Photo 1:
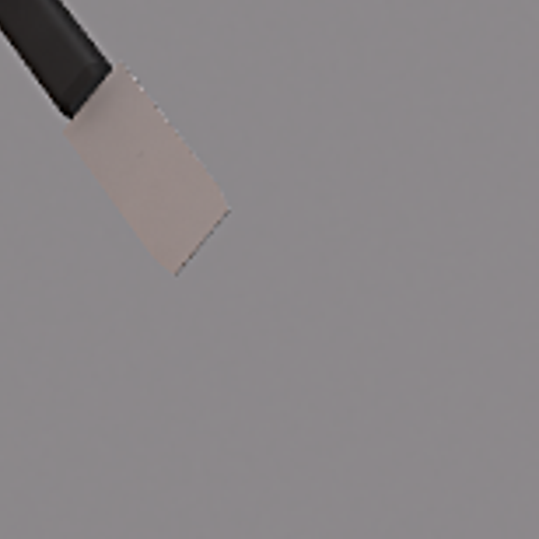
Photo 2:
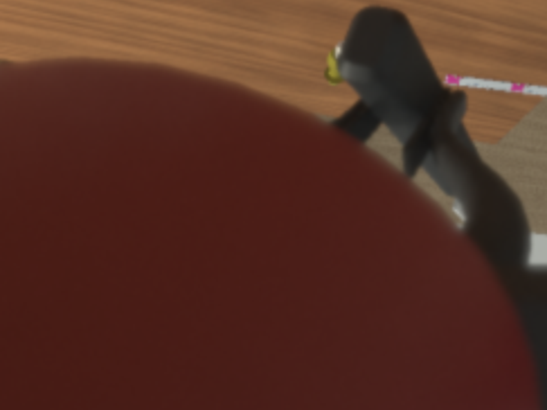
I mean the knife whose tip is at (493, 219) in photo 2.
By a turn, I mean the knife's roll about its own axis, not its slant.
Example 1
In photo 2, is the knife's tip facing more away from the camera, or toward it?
Away
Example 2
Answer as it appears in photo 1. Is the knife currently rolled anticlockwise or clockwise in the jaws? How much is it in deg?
12 deg anticlockwise
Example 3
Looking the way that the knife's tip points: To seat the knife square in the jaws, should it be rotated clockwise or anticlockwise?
Anticlockwise
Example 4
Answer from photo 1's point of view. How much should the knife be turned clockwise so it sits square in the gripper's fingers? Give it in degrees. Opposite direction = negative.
12
